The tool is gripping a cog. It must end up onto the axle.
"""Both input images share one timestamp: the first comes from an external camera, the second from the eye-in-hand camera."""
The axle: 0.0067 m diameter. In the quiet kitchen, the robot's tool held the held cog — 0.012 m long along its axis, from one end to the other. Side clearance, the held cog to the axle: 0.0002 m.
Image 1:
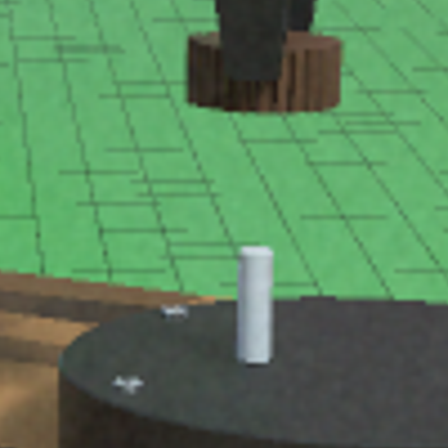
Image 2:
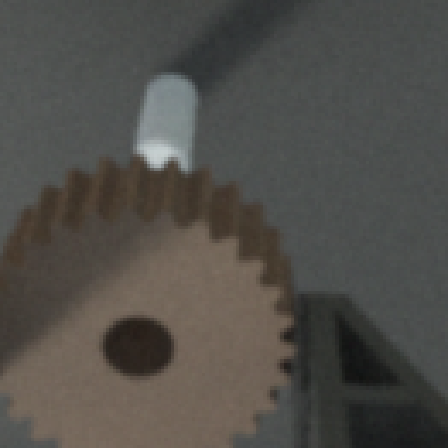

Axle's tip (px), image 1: (256, 248)
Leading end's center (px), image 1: (262, 101)
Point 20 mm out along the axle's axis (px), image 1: (259, 148)
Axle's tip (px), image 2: (160, 166)
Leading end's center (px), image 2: (148, 285)
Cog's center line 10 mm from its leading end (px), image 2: (140, 336)
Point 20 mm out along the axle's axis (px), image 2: (149, 242)
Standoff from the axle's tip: 29.1 mm
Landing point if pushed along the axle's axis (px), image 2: (165, 167)
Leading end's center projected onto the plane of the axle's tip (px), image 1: (257, 248)
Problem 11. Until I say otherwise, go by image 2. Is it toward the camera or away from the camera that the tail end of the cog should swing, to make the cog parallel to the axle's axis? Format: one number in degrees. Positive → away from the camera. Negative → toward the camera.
-0.4
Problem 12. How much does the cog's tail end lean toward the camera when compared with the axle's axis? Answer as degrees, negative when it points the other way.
-0.4
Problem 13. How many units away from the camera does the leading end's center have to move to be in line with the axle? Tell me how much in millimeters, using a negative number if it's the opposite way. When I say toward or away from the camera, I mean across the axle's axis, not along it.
-0.1
